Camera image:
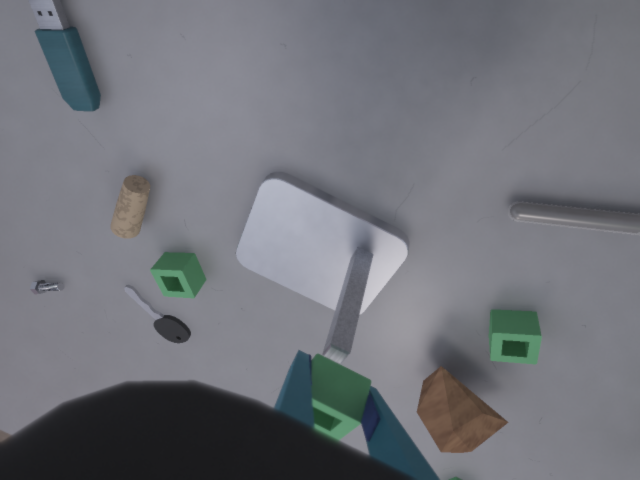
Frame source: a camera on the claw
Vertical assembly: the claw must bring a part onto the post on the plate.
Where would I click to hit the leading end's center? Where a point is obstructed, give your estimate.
(334, 377)

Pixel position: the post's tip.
(335, 355)

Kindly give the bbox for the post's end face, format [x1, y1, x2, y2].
[324, 347, 347, 363]

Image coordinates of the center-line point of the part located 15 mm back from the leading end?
(321, 415)

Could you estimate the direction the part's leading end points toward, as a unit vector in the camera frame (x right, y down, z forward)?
[0.31, -0.65, 0.69]

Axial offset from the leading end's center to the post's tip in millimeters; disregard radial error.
9 mm

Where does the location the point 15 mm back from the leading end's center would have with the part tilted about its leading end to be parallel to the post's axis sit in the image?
(324, 414)

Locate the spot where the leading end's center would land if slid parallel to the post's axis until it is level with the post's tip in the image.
(339, 357)

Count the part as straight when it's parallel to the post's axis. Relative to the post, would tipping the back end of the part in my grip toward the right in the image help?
Yes

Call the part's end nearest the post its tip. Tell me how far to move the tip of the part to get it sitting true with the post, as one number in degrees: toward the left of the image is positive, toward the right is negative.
4°

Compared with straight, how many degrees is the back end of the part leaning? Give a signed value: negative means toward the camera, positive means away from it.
+5°

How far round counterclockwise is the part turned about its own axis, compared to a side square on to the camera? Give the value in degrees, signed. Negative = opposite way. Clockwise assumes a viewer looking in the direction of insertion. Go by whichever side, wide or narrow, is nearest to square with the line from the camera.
-12
